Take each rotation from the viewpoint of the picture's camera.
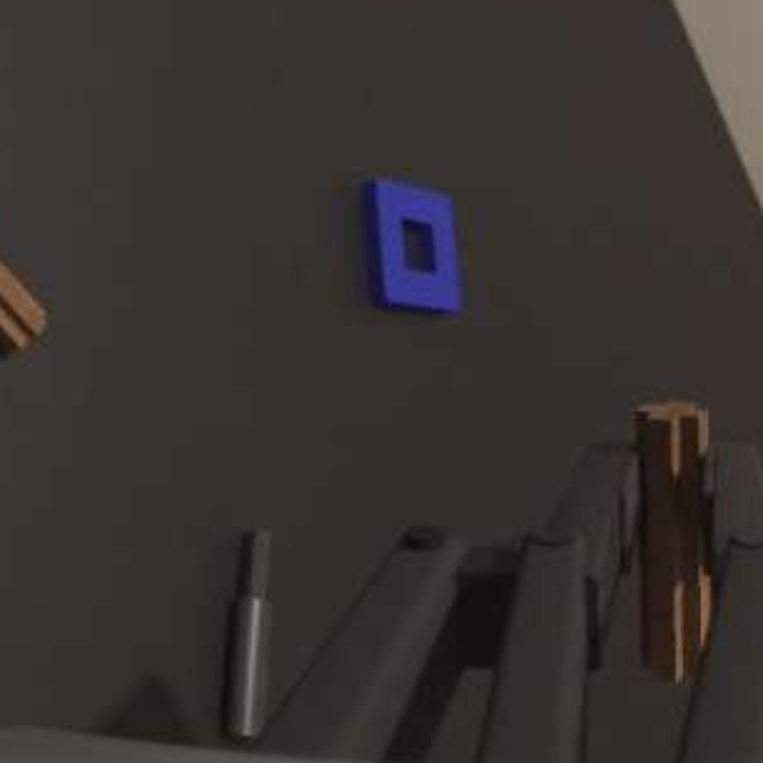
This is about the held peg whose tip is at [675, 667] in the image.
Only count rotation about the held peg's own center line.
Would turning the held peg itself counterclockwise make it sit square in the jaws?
yes
